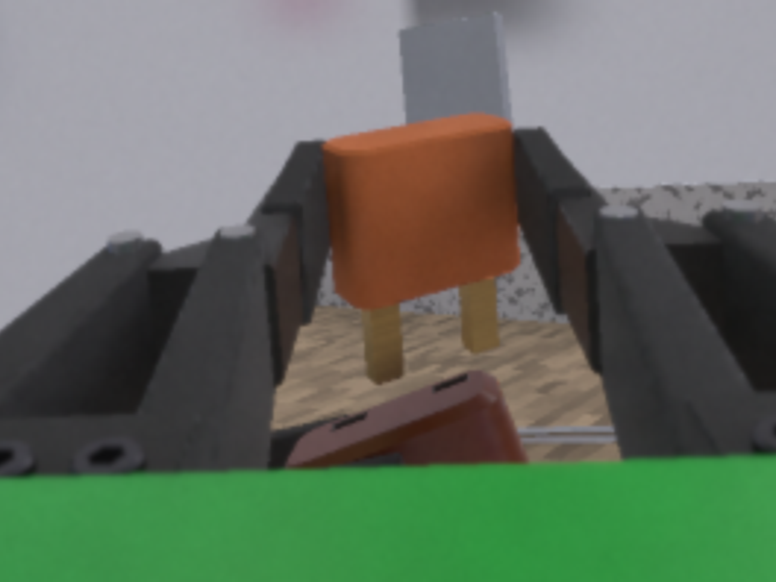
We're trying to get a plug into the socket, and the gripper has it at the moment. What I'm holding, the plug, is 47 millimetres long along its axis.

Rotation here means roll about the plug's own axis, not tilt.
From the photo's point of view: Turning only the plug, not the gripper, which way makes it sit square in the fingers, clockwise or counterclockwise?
Clockwise
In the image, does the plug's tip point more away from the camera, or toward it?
Away
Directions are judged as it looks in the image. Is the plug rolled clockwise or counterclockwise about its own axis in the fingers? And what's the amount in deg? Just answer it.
Counterclockwise, 29°
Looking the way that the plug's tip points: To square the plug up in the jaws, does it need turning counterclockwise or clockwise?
Clockwise
